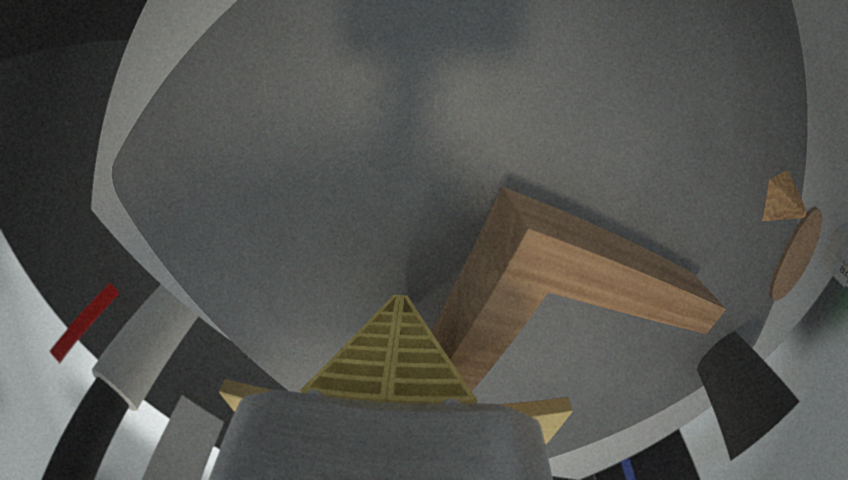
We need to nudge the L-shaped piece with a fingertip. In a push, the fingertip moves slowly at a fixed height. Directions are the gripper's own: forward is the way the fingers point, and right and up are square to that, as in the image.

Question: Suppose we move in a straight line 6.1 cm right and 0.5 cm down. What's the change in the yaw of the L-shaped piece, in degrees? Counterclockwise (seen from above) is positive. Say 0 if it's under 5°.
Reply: 24

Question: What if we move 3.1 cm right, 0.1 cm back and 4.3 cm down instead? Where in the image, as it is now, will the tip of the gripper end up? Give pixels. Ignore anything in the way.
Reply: [464, 372]

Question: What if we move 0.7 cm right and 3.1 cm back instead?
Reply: [414, 369]

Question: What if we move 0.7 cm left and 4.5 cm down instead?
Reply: [391, 371]
